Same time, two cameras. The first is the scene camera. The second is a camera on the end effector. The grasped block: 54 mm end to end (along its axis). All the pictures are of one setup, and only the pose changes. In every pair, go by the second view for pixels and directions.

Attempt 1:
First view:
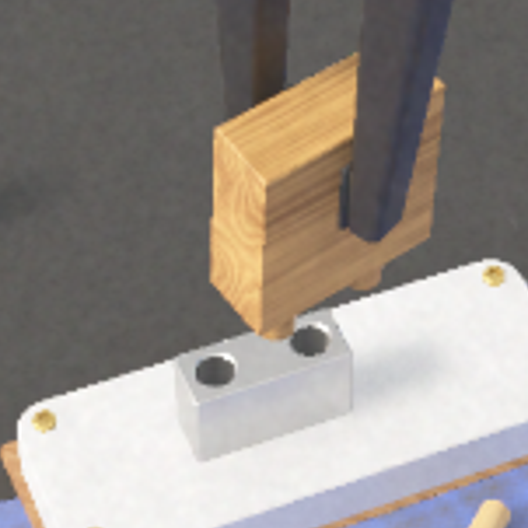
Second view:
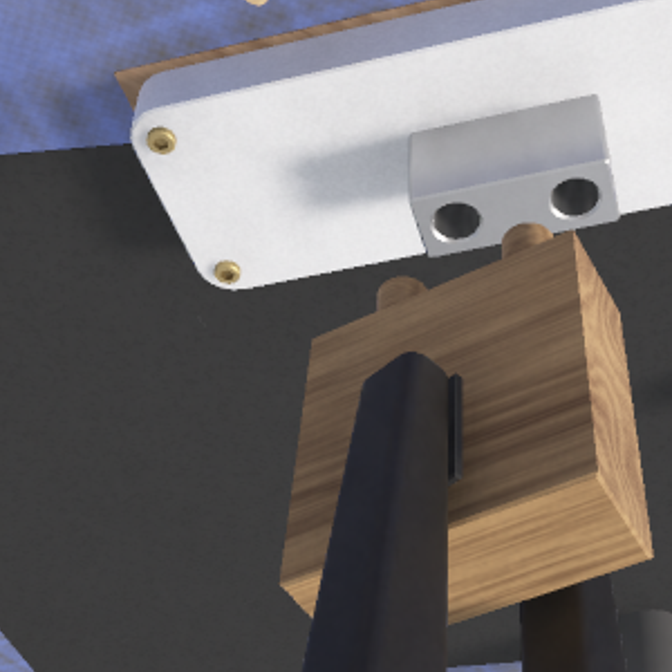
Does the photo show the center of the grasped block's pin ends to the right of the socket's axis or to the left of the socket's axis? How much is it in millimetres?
7.9 mm left
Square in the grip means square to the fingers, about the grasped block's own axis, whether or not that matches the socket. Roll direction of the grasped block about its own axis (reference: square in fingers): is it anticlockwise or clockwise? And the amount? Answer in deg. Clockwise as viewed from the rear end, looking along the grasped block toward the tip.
15° clockwise
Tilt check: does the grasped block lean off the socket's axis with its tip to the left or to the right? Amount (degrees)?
1° right
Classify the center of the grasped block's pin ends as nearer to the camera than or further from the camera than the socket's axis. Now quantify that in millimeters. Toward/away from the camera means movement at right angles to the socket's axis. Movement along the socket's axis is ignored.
13.3 mm nearer
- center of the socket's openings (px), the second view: (515, 211)
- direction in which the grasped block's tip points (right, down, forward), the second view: [0.00, -0.68, 0.73]
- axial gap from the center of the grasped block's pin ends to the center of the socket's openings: 27.3 mm

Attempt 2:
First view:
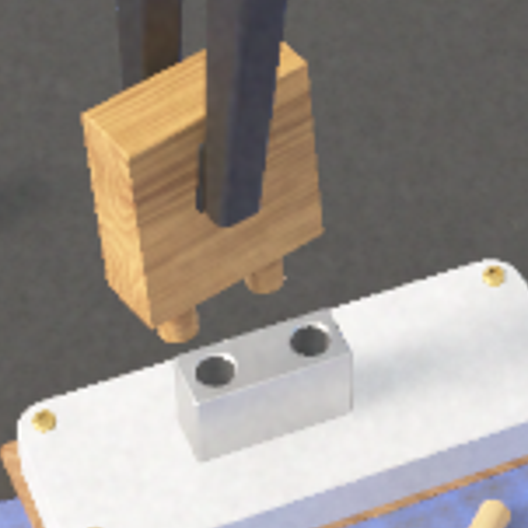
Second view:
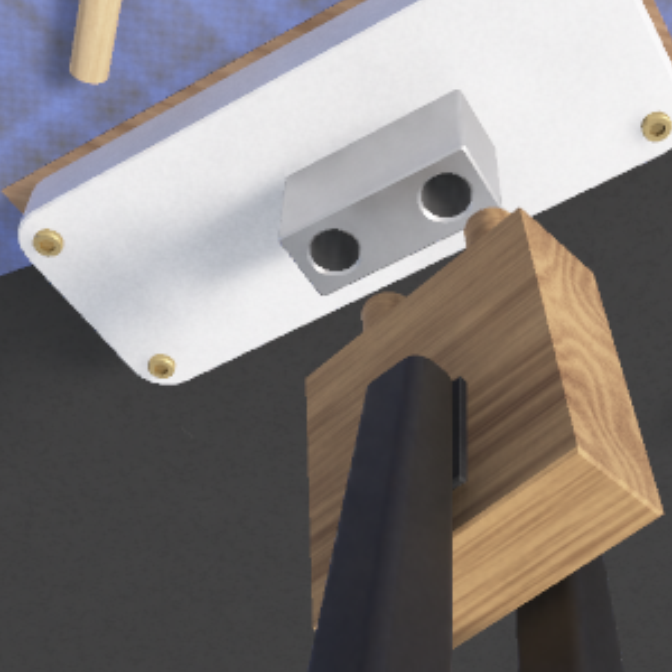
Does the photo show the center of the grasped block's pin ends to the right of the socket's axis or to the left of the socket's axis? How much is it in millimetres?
6.7 mm right
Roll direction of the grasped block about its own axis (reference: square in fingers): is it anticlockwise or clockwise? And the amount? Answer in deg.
0°
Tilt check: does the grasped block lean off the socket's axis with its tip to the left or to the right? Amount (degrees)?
4° left
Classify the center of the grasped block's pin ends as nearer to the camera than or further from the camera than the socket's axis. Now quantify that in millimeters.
3.9 mm nearer
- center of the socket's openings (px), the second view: (389, 225)
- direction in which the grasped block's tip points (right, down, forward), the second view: [-0.11, -0.68, 0.72]
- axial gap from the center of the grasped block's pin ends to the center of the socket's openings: 17.0 mm

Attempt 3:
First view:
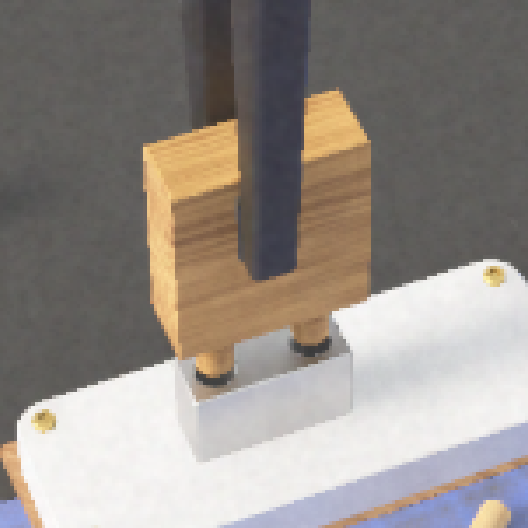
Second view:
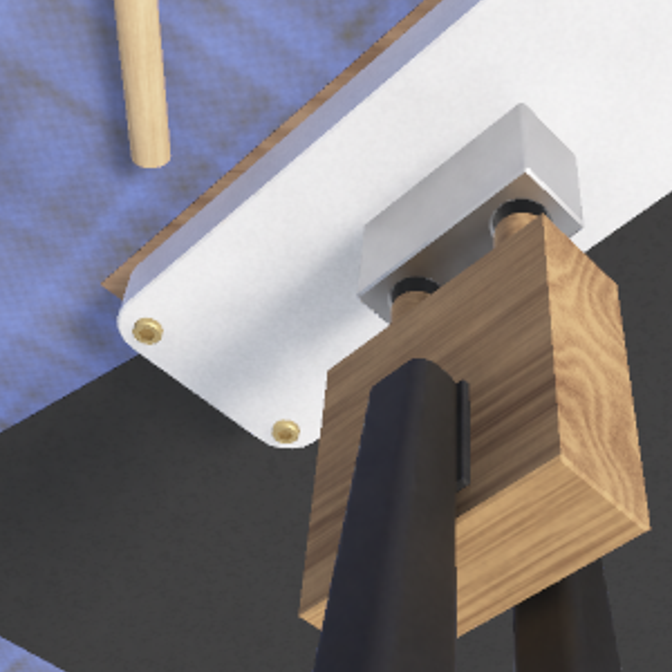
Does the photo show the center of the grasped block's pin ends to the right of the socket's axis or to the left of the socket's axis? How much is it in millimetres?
0.0 mm
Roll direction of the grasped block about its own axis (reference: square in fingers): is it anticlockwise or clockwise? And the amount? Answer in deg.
0°
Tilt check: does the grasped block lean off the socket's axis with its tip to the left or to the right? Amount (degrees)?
0°
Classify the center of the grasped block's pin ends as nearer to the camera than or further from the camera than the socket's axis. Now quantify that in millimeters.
0.0 mm
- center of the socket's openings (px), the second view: (467, 263)
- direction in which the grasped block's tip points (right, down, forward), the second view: [0.00, -0.68, 0.73]
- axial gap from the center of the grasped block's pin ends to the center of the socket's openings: 1.9 mm

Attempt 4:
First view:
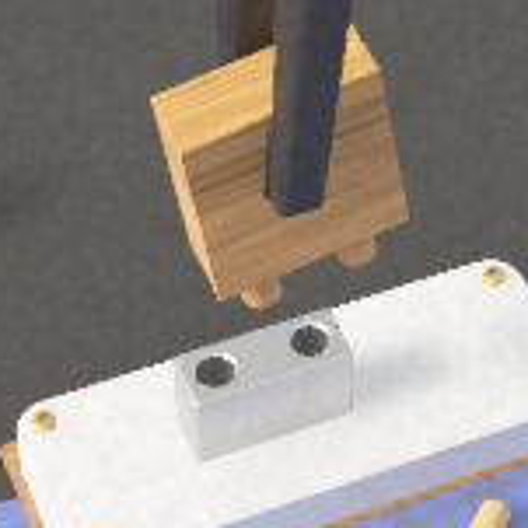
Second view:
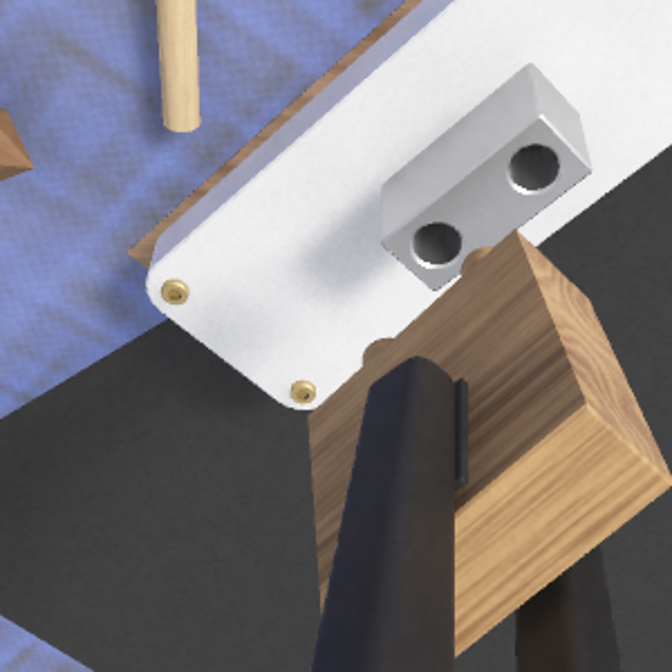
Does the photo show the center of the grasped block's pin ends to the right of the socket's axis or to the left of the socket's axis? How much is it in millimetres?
8.1 mm left
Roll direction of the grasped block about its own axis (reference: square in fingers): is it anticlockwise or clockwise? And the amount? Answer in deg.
0°
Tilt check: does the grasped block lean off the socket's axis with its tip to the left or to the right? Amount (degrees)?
6° left
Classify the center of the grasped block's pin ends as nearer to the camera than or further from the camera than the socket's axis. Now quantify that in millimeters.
4.3 mm further
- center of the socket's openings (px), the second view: (484, 208)
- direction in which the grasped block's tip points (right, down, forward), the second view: [-0.14, -0.54, 0.83]
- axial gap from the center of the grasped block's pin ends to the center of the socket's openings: 20.1 mm
